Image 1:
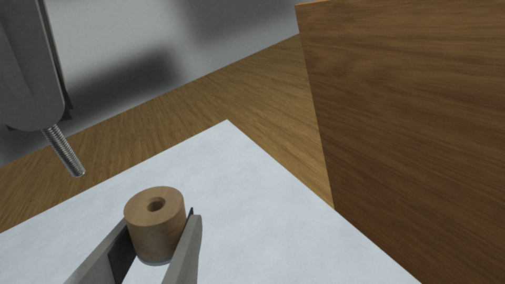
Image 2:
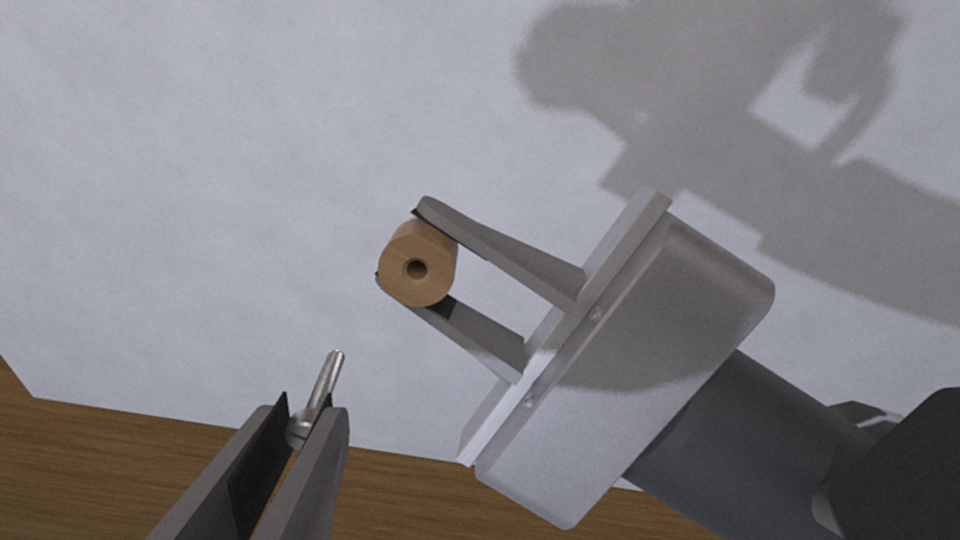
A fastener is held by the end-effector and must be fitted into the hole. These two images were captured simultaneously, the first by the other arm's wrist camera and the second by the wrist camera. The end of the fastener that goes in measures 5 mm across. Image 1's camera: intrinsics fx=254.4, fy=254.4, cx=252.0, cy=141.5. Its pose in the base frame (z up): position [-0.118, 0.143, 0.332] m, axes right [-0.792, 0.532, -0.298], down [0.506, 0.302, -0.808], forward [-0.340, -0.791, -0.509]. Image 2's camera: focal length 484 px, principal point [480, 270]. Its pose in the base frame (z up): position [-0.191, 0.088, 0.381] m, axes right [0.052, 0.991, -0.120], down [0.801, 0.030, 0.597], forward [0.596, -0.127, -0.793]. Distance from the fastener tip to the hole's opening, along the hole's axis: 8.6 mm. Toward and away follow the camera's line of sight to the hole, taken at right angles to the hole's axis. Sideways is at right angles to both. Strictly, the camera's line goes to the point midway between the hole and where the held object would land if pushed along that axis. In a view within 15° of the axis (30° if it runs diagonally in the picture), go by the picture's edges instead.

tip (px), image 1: [79, 173]
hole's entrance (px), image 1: [154, 204]
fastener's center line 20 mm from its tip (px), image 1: [50, 130]
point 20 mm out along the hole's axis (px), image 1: [144, 160]
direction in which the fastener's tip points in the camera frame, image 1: [0.11, 0.82, 0.56]
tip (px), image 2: [336, 356]
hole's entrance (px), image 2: [416, 271]
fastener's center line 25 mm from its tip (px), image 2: [310, 423]
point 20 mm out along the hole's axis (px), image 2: [406, 299]
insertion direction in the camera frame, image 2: [0.00, -0.34, 0.94]
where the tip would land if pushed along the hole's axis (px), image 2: [344, 341]
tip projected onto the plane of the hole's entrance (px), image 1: [85, 190]
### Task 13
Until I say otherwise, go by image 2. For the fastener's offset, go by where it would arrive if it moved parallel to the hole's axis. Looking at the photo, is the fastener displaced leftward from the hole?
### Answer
Yes
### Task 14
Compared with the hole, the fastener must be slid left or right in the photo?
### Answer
Right
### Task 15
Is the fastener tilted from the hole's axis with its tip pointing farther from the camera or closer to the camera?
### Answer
closer
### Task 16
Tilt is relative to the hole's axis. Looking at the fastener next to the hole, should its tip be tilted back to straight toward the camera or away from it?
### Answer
Its tip should be tilted back away from the camera.
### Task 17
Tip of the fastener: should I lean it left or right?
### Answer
Right.
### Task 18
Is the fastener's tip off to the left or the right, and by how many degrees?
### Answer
The left, 5°
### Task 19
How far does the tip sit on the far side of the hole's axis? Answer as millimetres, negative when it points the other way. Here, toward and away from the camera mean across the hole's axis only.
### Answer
+30
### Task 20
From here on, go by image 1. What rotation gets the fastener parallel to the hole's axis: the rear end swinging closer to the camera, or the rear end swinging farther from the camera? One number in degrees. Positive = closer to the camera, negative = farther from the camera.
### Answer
0
